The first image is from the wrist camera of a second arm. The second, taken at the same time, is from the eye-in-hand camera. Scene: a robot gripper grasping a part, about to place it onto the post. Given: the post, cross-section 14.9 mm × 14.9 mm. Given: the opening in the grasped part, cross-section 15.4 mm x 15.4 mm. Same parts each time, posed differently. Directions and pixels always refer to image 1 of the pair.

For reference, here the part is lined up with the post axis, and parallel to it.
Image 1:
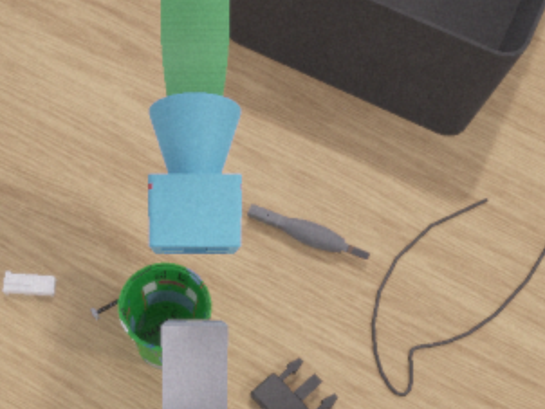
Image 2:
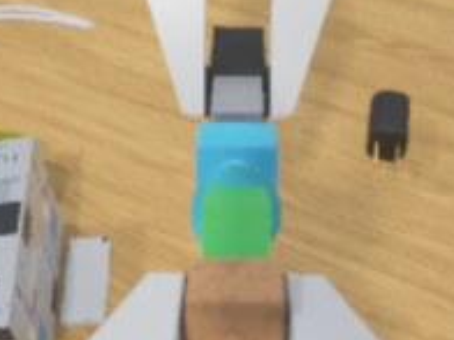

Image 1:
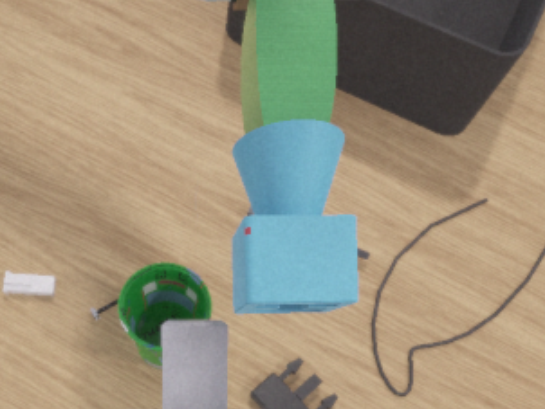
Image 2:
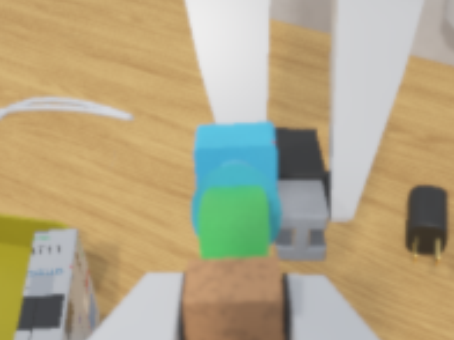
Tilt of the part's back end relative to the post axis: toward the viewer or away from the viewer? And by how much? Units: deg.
Away, 6°
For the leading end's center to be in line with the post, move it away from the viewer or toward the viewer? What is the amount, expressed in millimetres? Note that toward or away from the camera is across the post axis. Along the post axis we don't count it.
Away, 24 mm
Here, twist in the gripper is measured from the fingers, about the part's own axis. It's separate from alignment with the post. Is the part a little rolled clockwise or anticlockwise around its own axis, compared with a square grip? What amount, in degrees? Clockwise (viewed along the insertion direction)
Anticlockwise, 4°
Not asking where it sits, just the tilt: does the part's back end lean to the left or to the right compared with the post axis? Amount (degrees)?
Left, 2°
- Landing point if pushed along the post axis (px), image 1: (291, 324)

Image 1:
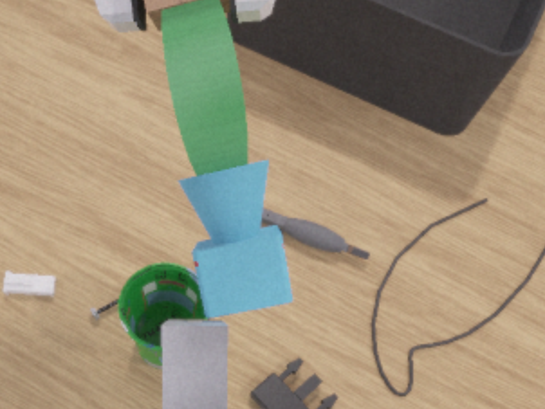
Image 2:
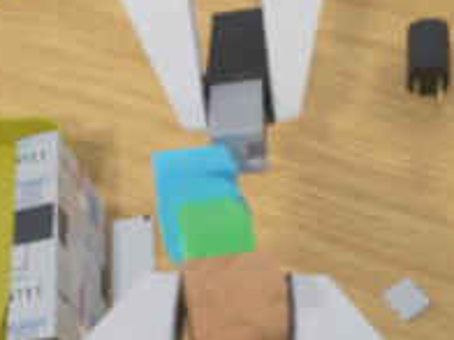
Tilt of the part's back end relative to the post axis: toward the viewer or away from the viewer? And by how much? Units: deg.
Toward, 13°
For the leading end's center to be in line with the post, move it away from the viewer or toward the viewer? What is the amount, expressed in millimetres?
Toward, 5 mm
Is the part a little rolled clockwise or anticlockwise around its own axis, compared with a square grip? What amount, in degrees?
Anticlockwise, 4°
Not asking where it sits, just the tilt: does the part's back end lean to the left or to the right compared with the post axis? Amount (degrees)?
Left, 12°
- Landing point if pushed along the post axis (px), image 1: (248, 320)

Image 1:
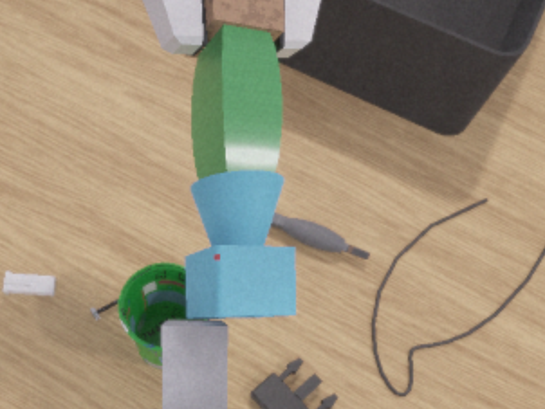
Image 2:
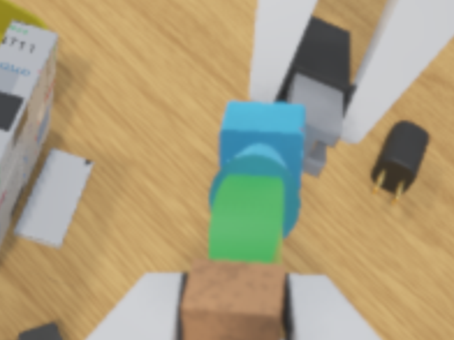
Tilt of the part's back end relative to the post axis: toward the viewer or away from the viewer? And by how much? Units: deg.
Away, 3°
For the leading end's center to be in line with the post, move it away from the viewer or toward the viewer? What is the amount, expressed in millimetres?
Toward, 2 mm
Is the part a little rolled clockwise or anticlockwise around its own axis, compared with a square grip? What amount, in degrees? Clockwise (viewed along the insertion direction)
Anticlockwise, 1°
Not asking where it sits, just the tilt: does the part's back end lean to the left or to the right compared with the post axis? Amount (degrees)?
Left, 2°
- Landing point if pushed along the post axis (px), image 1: (239, 320)

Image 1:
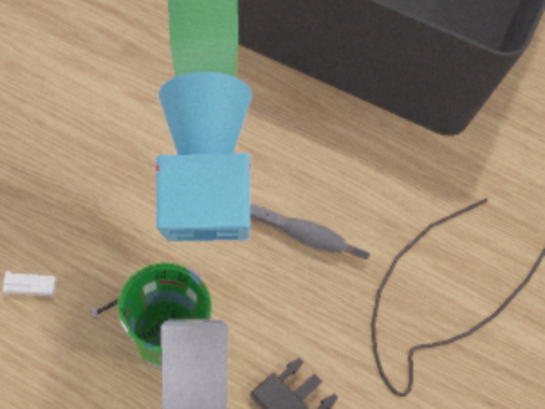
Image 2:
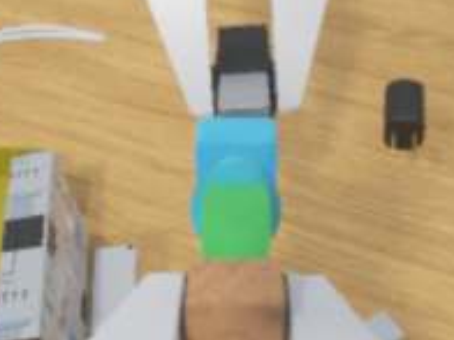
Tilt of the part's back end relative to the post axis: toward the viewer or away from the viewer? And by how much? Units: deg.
Away, 2°
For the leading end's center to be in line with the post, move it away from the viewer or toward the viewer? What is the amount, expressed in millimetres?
Away, 2 mm
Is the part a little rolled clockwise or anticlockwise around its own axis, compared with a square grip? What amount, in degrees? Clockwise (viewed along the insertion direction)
0°
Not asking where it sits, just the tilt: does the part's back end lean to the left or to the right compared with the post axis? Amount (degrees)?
0°
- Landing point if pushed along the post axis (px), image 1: (204, 320)

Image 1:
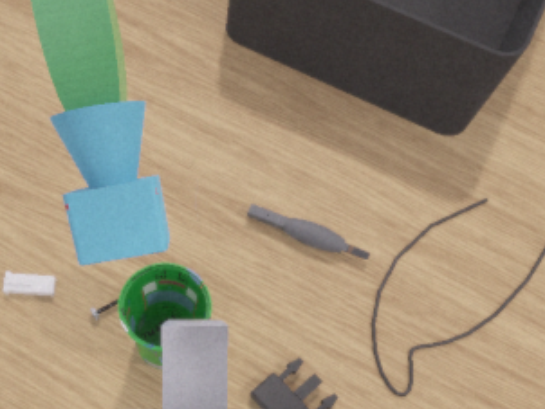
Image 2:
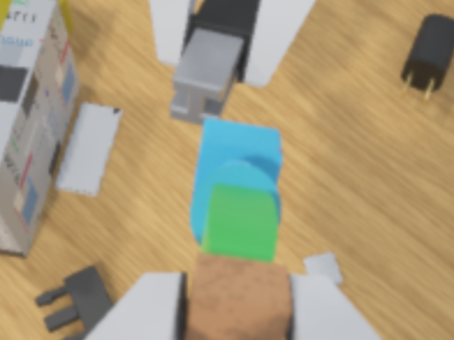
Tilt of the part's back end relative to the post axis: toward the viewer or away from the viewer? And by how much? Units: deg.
Toward, 14°
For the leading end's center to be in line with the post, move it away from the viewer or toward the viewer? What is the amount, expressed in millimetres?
Toward, 3 mm
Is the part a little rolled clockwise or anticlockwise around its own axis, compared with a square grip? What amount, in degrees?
Clockwise, 9°
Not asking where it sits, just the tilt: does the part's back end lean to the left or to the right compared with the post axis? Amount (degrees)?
Left, 10°
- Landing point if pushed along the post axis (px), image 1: (128, 320)
